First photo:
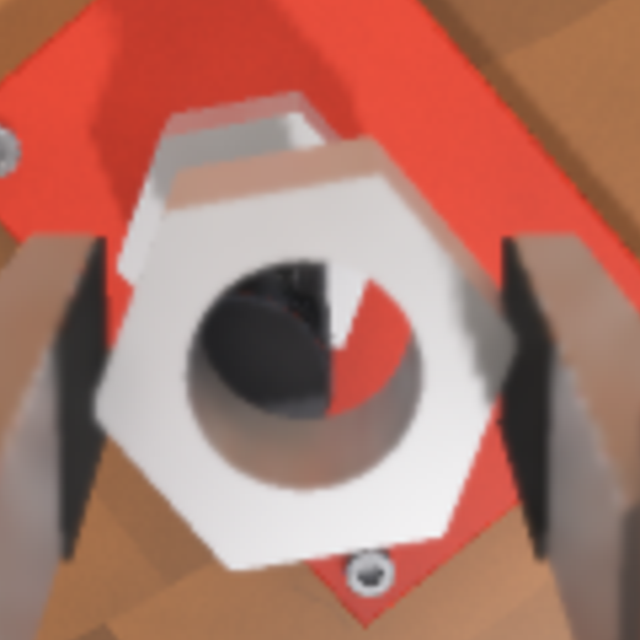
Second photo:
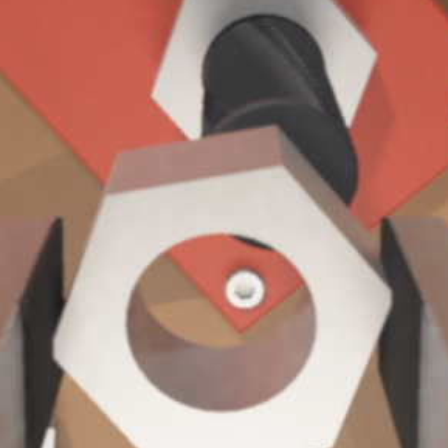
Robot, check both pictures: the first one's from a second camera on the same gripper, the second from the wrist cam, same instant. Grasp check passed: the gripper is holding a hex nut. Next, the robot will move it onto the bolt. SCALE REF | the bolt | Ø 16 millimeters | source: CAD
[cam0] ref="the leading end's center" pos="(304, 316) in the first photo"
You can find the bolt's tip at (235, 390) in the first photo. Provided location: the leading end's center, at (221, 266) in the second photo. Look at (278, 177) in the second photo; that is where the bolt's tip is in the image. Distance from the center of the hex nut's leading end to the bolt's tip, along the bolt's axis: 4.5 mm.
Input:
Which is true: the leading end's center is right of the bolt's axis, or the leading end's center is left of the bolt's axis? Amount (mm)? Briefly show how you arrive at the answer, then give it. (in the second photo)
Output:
Leading end at (221, 266), bolt at (278, 177)
Gap along the axis ≈ 4.5 mm
Pushed straight on, it lands at (221, 250)
Its miss has a component of 61.7 px left
Scale that way ≈ 10.3 px/mm
Offset = 61.7 / 10.3 = 6.0 mm
So: 6.0 mm left
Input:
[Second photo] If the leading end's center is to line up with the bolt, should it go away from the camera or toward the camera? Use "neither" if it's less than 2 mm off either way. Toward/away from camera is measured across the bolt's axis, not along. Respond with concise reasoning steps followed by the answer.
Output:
The second photo: leading end at (221, 266), bolt at (278, 177)
The first photo: leading end at (304, 316), bolt at (235, 390)
Let g be the gap along the axis, d the offset away from the second photo's camera, and s the offset to the right in the second photo
s ≈ -6.0 mm
In the second photo it looks 7.6 mm out along the axis: 0.29 g + 0.95 d + 0.07 s = 7.6
In the first photo it looks -6.0 mm out along the axis: 0.34 g - 0.92 d + 0.17 s = -6.0
Solving: g = 4.5 mm, d = 7.1 mm
So: toward
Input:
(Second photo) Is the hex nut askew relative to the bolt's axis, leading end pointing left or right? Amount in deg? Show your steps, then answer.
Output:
Leading end at (221, 266)
10 mm back along its center line: (221, 307)
If it were straight, that would be at (221, 307)
The difference has a component of 0.0 px left
At about 11.47 px/mm, that's 0.0 / 11.47 = 0.0 mm
Its rear end leans asin(0.0 / 10) = 0° that way
So: 0°
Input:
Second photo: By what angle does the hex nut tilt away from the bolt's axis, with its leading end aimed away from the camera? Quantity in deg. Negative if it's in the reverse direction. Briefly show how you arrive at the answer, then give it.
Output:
If it were straight, the hex nut would be seen about 21° from end-on
It's seen about 21° from end-on
Its rear end leans 21 - 21 = 0°
So: 0
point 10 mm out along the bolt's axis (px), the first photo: (229, 437)
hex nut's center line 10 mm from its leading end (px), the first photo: (304, 359)
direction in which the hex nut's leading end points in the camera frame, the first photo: [0.00, -0.14, 0.99]
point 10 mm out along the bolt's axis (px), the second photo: (282, 210)
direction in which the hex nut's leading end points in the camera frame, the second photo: [0.00, -0.21, 0.98]
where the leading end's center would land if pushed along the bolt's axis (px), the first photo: (304, 298)
